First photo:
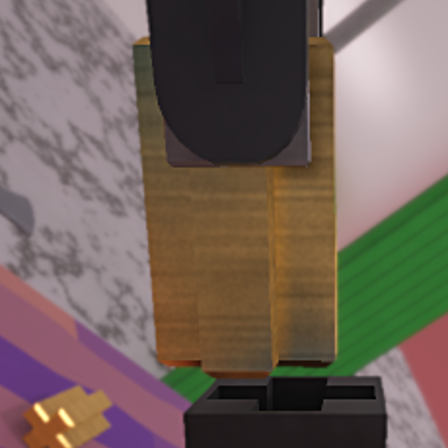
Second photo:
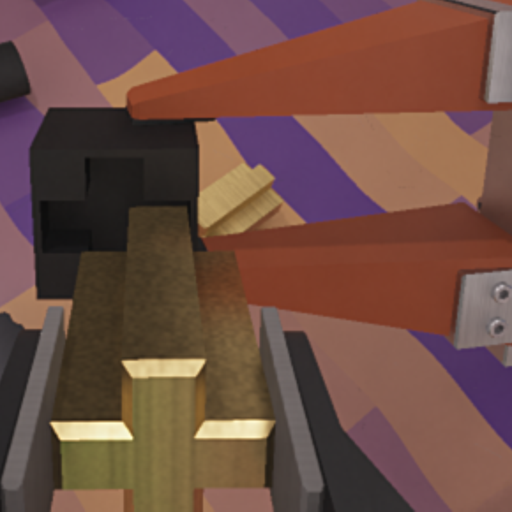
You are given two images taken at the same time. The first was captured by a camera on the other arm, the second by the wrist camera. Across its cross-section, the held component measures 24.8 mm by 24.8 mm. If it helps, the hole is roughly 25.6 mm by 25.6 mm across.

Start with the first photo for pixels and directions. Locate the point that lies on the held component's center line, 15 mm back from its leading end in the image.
(246, 256)
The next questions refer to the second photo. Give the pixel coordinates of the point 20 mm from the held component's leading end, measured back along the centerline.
(160, 345)
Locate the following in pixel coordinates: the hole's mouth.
(115, 227)
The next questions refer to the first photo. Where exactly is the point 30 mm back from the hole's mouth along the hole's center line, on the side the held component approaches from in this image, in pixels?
(288, 190)
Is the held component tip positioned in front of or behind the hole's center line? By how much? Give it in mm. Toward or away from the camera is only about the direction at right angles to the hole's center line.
6.5 mm in front
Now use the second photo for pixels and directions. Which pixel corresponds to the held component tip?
(158, 272)
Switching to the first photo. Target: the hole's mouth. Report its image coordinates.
(293, 392)
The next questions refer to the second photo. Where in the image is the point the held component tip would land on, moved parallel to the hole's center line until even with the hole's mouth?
(157, 255)
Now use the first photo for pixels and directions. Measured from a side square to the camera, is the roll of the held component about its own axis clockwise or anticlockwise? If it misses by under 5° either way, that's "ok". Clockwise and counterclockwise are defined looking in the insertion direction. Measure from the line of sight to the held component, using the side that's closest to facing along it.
Clockwise
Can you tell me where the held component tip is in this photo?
(251, 363)
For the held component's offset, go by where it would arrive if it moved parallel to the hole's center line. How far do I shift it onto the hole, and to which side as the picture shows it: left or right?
6.3 mm to the right
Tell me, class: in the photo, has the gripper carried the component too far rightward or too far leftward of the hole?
It has carried it too far leftward.
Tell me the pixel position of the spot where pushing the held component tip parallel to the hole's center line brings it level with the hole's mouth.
(252, 402)
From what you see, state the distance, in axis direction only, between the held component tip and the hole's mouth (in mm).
5.9
